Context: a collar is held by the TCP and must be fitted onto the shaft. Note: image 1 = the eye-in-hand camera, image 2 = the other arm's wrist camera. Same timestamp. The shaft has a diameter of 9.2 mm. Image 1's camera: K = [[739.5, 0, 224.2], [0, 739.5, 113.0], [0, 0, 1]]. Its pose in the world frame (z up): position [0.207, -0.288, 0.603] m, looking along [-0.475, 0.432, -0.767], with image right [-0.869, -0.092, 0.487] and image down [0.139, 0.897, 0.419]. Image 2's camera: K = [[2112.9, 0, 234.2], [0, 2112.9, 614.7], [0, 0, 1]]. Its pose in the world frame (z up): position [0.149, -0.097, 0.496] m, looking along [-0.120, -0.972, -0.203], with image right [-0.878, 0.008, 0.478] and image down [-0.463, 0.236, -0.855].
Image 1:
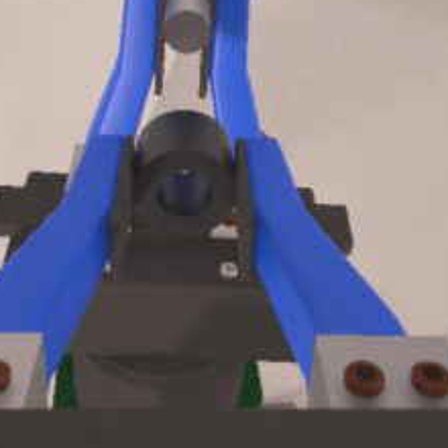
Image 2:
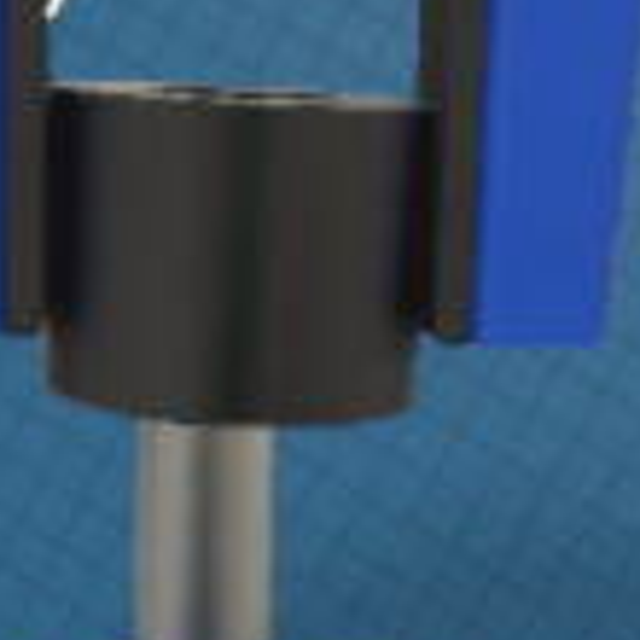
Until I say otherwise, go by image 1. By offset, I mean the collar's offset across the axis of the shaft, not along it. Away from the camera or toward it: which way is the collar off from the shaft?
away
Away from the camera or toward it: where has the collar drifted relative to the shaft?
Away from it
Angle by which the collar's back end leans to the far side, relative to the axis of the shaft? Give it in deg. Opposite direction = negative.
+3
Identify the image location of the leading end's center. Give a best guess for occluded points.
[183, 151]
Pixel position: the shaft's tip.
[186, 32]
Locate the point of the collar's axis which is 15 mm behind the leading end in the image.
[184, 191]
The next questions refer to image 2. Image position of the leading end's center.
[227, 393]
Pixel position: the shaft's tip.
[208, 388]
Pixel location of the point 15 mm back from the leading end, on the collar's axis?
[243, 113]
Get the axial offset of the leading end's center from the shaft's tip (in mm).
3 mm
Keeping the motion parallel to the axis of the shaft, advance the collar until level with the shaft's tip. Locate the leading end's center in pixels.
[226, 448]
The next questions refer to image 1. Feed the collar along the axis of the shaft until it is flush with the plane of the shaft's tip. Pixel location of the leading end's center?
[183, 144]
